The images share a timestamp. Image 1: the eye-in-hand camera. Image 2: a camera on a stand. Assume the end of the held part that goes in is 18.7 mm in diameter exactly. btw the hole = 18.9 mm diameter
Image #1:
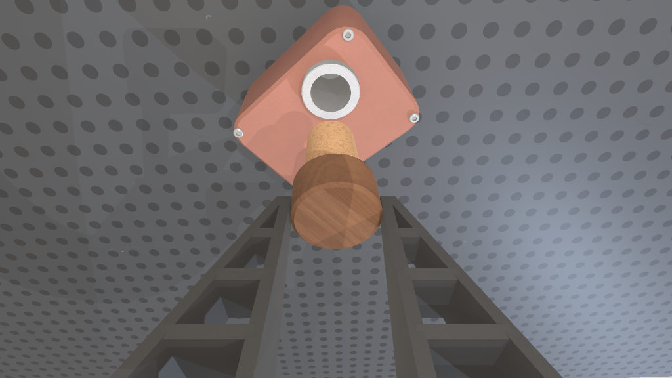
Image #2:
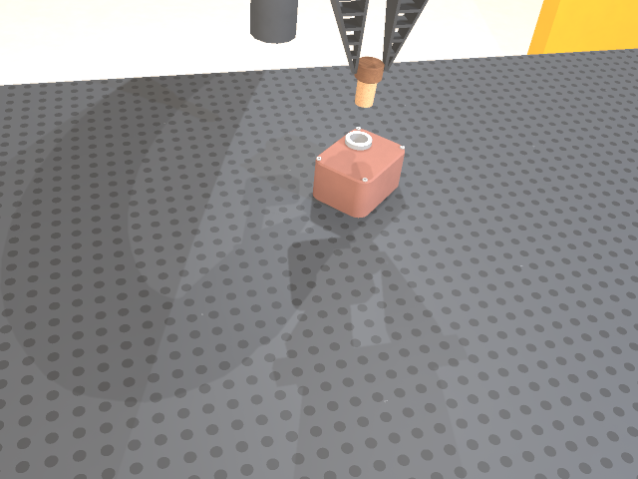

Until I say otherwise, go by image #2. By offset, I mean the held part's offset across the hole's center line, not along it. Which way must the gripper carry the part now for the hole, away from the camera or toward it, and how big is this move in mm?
Away from the camera, 1 mm.
